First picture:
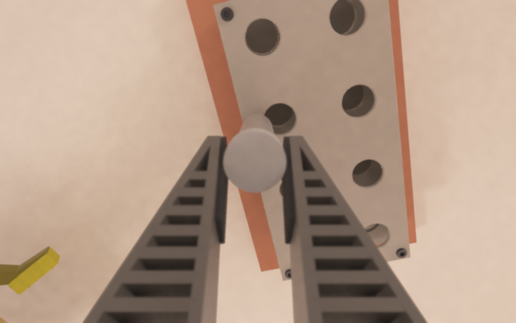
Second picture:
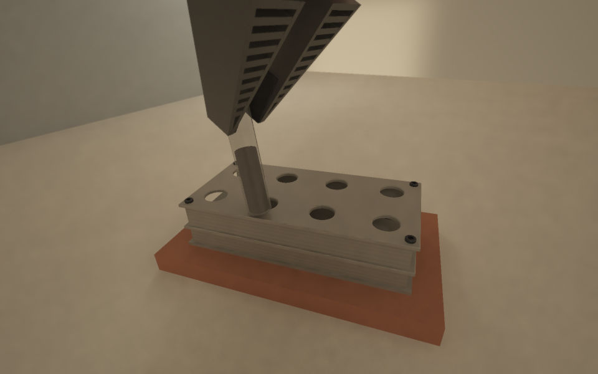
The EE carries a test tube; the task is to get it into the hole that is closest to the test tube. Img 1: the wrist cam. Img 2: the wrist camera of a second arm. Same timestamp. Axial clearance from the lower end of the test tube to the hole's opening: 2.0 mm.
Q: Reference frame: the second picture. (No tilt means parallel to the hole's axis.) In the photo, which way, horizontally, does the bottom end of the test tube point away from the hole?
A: Right
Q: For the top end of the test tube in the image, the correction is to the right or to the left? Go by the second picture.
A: right
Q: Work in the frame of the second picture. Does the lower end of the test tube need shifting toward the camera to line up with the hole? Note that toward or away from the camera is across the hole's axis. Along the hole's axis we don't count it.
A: No
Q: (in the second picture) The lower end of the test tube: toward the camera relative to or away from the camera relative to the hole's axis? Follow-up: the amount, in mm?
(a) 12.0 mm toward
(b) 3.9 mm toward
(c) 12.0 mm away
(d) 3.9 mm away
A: a
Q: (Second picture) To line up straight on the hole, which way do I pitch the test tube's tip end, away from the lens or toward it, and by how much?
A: Away from the lens, 5°
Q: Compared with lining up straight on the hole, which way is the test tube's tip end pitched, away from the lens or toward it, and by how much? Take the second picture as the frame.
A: Toward the lens, 5°
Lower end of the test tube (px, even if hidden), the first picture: (257, 129)
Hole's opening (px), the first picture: (279, 119)
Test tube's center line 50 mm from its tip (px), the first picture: (255, 146)
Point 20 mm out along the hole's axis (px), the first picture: (282, 129)
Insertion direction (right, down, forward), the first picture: [0.01, -0.36, 0.93]
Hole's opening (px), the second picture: (265, 203)
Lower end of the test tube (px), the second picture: (259, 210)
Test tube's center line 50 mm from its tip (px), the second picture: (242, 138)
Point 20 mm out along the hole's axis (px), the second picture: (263, 177)
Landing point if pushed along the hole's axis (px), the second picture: (260, 212)
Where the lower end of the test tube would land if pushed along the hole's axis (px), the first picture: (257, 128)
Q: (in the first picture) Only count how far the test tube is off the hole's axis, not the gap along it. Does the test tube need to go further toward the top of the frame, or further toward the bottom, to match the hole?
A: Further toward the top
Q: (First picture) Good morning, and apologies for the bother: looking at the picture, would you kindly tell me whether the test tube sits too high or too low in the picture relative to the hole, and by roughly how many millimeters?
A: Too low, by 4.7 mm
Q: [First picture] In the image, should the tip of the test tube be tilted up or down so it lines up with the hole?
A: up
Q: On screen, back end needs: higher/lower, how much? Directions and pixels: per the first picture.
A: Lower, 8°
